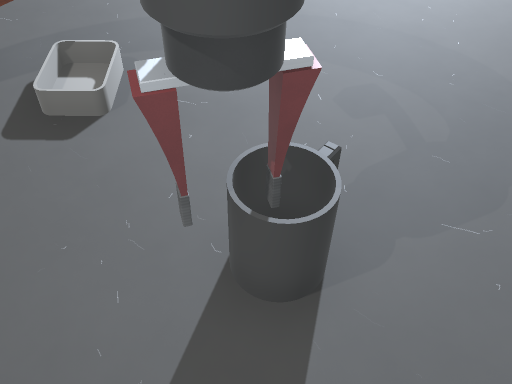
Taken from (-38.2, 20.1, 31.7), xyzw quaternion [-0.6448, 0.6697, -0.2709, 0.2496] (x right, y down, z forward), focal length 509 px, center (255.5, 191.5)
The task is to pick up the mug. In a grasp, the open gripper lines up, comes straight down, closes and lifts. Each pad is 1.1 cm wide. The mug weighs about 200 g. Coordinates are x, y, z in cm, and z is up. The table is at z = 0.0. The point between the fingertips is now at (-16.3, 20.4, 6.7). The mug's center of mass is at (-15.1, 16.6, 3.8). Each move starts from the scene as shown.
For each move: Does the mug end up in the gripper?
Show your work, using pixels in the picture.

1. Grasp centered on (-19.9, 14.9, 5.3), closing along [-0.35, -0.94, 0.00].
Open fingertips: (279, 255) and (360, 277)
Their height above the table: 5.3 cm
Way in: a finger hits the mug at (280, 223).
Answer: No.

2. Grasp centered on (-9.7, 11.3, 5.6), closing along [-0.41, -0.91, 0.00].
Open fingertips: (317, 142) and (383, 160)
Their height above the table: 5.6 cm
Way in: clear.
Between the pads: nothing. They close 0.9 cm to the side of it.
Answer: No.

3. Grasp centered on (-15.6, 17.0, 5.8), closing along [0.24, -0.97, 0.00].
Open fingertips: (244, 217) and (317, 201)
Their height above the table: 5.8 cm
Way in: a finger hits the mug at (327, 163).
Answer: No.
